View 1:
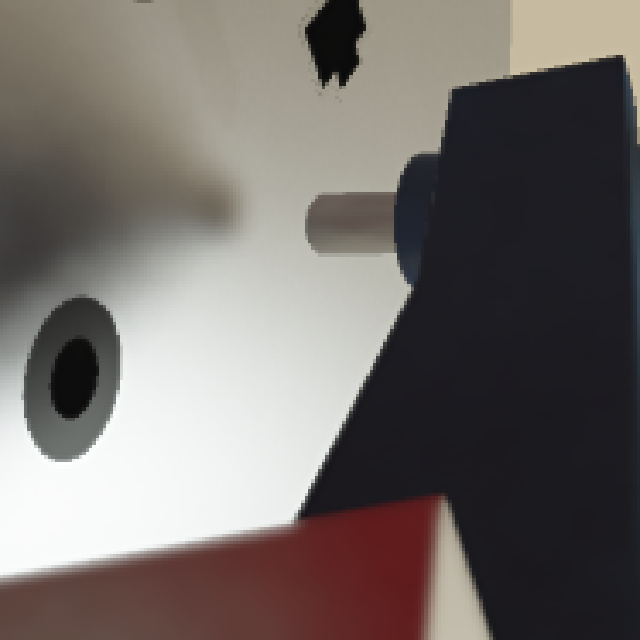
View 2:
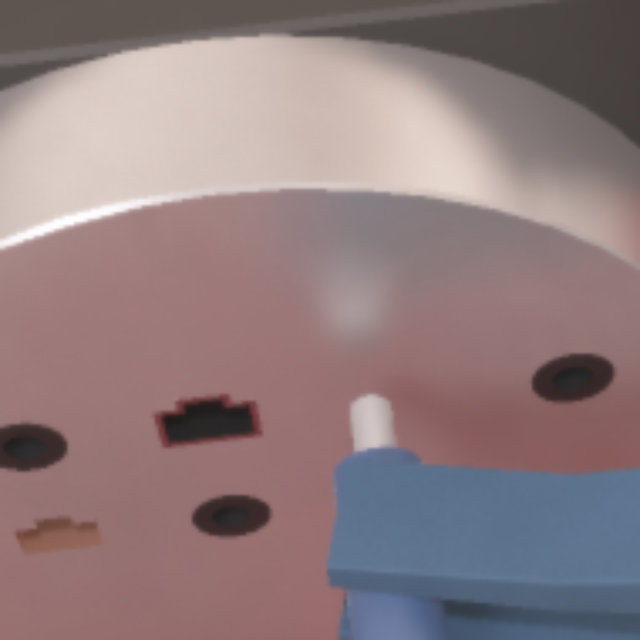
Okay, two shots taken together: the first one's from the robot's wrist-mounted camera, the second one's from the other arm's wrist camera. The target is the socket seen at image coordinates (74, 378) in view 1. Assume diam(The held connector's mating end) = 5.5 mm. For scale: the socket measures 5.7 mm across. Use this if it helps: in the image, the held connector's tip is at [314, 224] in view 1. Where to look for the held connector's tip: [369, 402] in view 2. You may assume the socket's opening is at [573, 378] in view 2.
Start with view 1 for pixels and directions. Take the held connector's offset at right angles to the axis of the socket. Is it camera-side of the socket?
No.
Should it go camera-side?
Yes.
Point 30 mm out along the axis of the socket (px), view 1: [436, 383]
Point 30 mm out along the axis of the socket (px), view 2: [607, 565]
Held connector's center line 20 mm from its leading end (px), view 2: [386, 531]
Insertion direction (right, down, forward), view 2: [-0.14, -0.88, 0.46]
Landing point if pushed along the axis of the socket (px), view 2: [365, 371]
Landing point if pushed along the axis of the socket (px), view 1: [266, 225]
